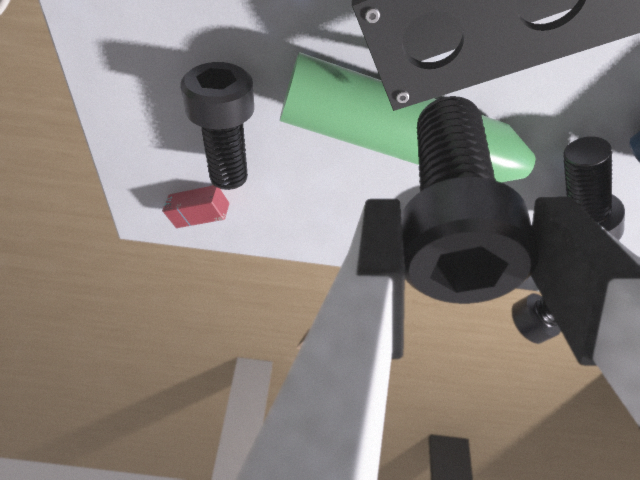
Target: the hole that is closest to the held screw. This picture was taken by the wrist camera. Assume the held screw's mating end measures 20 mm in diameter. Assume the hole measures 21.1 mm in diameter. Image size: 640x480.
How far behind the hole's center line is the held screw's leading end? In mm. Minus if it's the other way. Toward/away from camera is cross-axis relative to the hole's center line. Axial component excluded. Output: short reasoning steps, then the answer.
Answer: Leading end at (448, 122), hole at (432, 41)
Gap along the axis ≈ 37.6 mm
Pushed straight in, it lands at (439, 58)
Its miss has a component of 18.2 px away from the viewer
Scale that way ≈ 2.62 px/mm
Offset = 18.2 / 2.62 = 6.9 mm
Answer: 6.9

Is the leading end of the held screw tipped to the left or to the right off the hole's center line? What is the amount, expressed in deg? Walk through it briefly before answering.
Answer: Leading end at (448, 122)
50 mm back along its center line: (465, 245)
If it were straight, that would be at (465, 247)
The difference has a component of 0.4 px to the left
At about 4.31 px/mm, that's 0.4 / 4.31 = 0.1 mm
Its back end leans asin(0.1 / 50) = 0° that way
Answer: 0°

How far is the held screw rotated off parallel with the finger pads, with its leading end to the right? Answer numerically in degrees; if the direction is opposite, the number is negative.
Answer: 0

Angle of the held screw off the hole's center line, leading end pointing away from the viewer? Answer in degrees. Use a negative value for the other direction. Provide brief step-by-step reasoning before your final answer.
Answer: If it were straight, the held screw would be seen about 37° from end-on
It's seen about 36° from end-on
Its back end leans 37 - 36 = 1° toward the viewer, so its leading end points away from the viewer
Answer: 1

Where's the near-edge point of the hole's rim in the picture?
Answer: (428, 12)

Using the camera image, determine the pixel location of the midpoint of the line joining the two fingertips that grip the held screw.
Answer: (463, 234)

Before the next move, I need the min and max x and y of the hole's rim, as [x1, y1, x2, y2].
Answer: [402, 11, 464, 69]

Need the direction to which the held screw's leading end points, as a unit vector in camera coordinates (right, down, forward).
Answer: [0.09, -0.75, 0.65]

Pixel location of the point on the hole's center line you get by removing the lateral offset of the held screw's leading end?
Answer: (440, 104)

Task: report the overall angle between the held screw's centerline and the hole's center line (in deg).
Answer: 1°

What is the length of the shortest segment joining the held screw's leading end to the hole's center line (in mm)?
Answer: 7.1 mm
